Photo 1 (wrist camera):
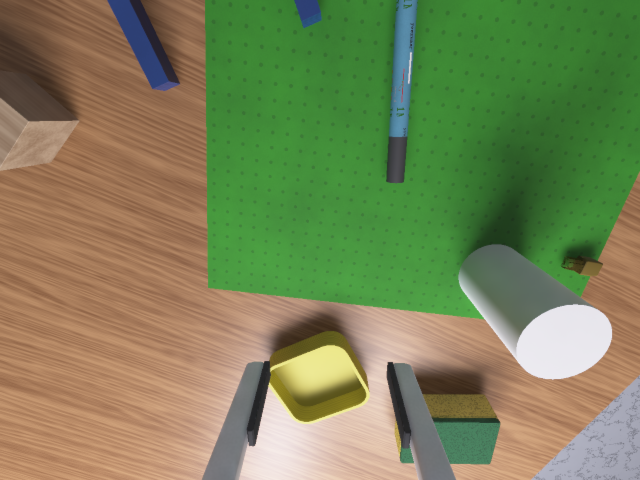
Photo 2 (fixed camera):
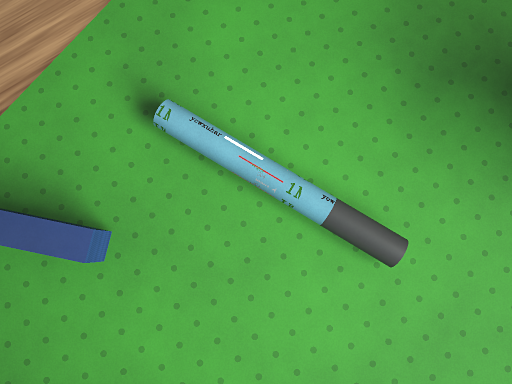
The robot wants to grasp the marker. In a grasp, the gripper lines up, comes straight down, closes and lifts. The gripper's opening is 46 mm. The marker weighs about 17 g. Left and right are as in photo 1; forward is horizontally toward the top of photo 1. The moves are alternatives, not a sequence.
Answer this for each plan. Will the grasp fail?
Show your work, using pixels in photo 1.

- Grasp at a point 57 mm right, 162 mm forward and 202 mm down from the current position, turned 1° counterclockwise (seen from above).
Open fingertips: [371, 26] and [429, 24]
Their height above the table: 4 mm
Way in: clear.
The fingers overlap it by 12 mm from their tips.
Width at the pads: 15 mm
Once gripped, the pads press on it head-on.
Weight: about 17 g
Center of mass: [400, 99], 55 mm horizontally from the middle of where it's gripped
The pads can hold that.
Answer: No.

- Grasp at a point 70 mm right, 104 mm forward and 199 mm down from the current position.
Open fingertips: [383, 102] and [438, 102]
Their height above the table: 8 mm
Way in: clear.
The fingers overlap it by 9 mm from their tips.
Width at the pads: 15 mm
Once gripped, the pads press on it head-on.
Weight: about 17 g
Center of mass: [400, 99], 2 mm horizontally from the middle of where it's gripped
The pads can hold that.
Answer: No.
